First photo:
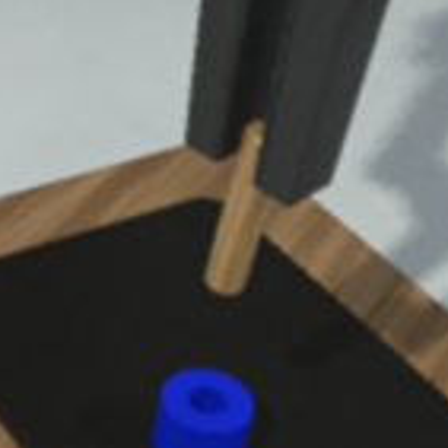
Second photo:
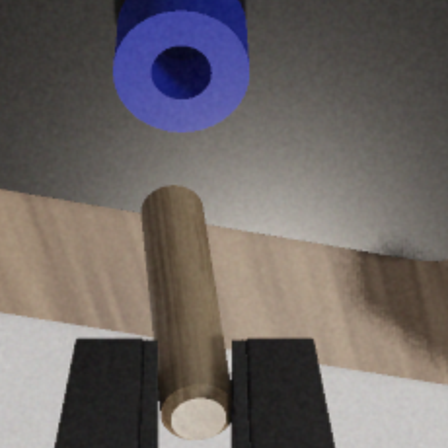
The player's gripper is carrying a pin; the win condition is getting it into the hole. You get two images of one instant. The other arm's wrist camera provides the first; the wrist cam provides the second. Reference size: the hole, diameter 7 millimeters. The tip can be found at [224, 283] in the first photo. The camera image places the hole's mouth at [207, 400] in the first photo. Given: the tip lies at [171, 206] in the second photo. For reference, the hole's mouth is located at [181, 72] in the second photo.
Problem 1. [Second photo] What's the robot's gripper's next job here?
Swing the pin's rear end 5° to the left and 2° nearer to the camera, pivoting on its tip. Move the pin 0.8 mm to the right and 1.5 mm nearer to the camera. Then push it straight in.
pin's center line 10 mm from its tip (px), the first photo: [237, 237]
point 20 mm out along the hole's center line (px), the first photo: [227, 311]
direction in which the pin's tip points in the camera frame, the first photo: [-0.08, 0.71, 0.70]
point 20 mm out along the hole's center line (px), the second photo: [179, 162]
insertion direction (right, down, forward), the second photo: [0.00, -0.51, 0.86]
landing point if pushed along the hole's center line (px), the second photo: [174, 84]
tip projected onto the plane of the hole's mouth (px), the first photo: [198, 401]
